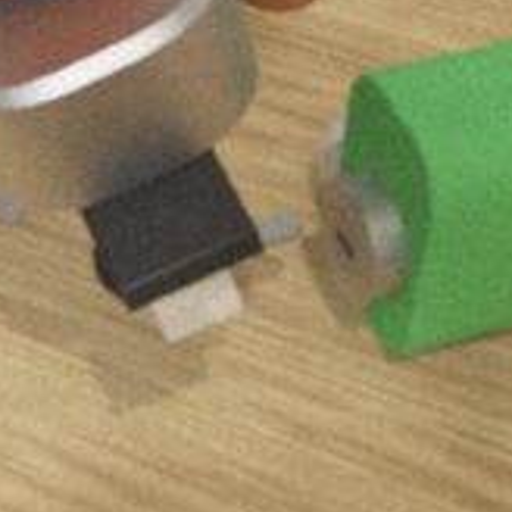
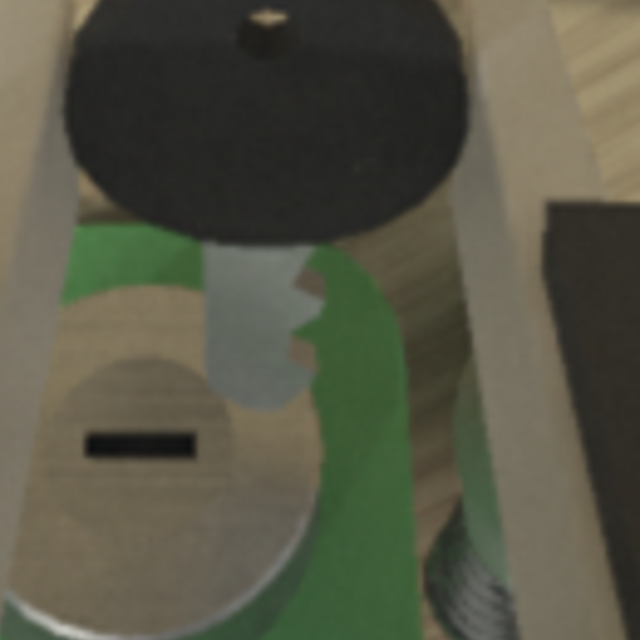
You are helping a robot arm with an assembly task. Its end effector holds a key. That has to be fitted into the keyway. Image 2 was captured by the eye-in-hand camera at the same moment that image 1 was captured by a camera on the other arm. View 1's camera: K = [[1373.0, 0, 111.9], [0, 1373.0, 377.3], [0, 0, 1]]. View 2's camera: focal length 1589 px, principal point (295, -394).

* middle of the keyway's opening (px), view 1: (345, 243)
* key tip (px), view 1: (299, 222)
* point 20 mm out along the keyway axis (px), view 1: (255, 265)
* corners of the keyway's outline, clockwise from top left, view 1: (337, 226), (353, 253), (352, 261), (336, 234)
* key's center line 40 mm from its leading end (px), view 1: (120, 264)
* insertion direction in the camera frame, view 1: [0.96, -0.24, 0.17]
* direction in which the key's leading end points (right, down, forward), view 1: [0.96, -0.24, 0.17]
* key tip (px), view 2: (263, 396)
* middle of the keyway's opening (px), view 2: (140, 444)
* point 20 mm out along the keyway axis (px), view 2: (130, 286)
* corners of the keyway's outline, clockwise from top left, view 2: (85, 429), (197, 430), (195, 460), (82, 459)
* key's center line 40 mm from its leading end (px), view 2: (268, 21)
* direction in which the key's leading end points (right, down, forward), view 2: [-0.02, 0.84, 0.54]
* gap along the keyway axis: 6 mm
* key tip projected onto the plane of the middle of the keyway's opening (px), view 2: (262, 444)
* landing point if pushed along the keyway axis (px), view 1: (327, 215)

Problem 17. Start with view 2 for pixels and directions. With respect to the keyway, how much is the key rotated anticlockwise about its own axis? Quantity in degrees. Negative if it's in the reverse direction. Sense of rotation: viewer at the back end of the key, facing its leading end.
0
